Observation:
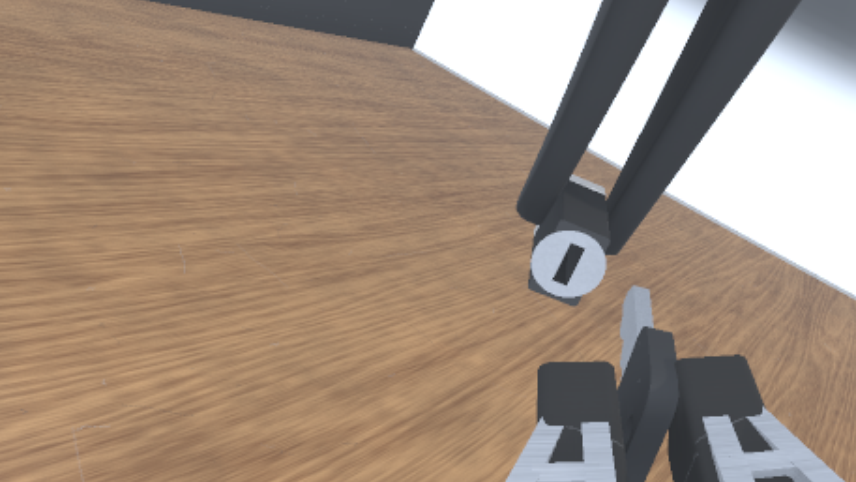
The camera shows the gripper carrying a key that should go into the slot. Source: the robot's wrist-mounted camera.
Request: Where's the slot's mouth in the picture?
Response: [568, 264]
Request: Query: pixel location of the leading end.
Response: [632, 300]
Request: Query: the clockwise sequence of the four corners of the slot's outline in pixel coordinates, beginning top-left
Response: [570, 242], [585, 248], [566, 285], [551, 279]
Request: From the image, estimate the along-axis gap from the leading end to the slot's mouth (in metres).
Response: 0.0222 m
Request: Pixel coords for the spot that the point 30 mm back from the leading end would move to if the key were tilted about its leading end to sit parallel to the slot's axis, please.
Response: [646, 408]
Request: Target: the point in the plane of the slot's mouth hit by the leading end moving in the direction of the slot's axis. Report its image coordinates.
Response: [625, 244]
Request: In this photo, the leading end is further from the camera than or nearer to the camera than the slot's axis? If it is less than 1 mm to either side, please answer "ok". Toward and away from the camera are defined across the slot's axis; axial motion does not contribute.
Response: nearer
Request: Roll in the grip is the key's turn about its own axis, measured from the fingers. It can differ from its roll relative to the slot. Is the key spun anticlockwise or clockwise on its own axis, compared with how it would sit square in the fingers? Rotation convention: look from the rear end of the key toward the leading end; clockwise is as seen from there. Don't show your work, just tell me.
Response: clockwise
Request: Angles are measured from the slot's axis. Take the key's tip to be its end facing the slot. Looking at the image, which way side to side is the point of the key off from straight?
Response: Right
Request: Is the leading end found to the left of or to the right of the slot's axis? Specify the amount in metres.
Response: right, 0.0109 m
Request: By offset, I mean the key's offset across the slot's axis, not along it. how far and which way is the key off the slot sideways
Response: 10.9 mm right
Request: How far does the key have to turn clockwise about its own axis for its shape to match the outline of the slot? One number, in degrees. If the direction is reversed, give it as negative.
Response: 8
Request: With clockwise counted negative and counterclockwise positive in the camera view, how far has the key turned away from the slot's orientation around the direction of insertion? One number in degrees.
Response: +8°
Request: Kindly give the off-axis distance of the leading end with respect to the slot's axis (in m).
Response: 0.0114 m
